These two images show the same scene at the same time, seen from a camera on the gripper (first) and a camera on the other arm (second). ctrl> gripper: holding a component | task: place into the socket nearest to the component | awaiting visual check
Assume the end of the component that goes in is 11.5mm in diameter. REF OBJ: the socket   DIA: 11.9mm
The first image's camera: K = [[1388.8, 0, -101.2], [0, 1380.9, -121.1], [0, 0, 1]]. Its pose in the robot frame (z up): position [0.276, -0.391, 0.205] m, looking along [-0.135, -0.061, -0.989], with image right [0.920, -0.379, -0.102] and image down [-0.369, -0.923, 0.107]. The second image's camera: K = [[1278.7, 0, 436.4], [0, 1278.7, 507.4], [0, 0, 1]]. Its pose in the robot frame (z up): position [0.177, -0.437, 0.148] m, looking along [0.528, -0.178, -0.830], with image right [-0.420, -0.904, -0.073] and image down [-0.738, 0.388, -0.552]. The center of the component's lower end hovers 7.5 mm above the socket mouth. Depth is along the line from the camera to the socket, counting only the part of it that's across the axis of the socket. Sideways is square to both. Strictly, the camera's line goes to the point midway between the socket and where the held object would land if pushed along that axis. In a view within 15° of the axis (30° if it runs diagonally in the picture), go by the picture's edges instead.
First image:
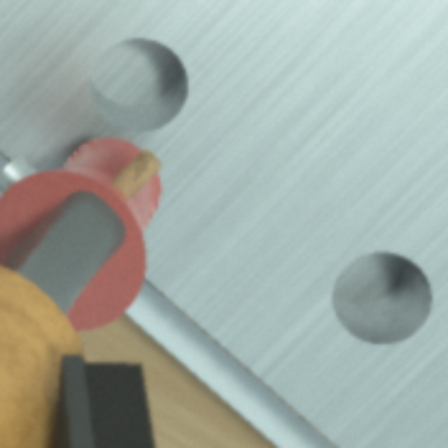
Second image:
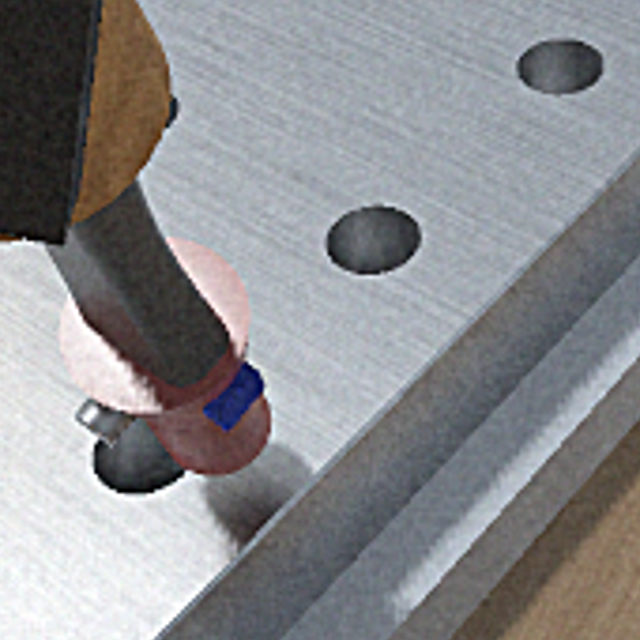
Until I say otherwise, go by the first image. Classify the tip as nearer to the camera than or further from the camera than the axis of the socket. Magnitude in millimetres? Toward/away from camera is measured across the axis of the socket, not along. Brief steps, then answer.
The first image: tip at (113, 183), socket at (139, 85)
The second image: tip at (218, 426), socket at (144, 450)
Let g be the gap along the axis, d the offset away from the first image's camera, and s the offset to the right in the first image
s ≈ -5.4 mm
In the first image it looks 10.5 mm out along the axis: 0.26 g + 0.96 d + 0.06 s = 10.5
In the second image it looks -0.6 mm out along the axis: 0.64 g - 0.15 d + 0.75 s = -0.6
Solving: g = 7.6 mm, d = 9.2 mm
Answer: Further, 9.2 mm
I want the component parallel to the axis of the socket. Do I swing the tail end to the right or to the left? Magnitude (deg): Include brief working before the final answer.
Tip at (113, 183)
30 mm back along its center line: (49, 271)
If it were straight, that would be at (129, 283)
The difference has a component of 76.6 px to the left
At about 10.25 px/mm, that's 76.6 / 10.25 = 7.5 mm
Its tail end leans asin(7.5 / 30) = 14° that way, so its tip points to the right
Answer: Right, 14°
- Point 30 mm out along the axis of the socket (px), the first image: (159, 160)
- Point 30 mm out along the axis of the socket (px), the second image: (59, 258)
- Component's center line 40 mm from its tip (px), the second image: (93, 225)
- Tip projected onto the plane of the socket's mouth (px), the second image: (233, 468)
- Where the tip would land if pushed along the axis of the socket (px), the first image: (110, 164)
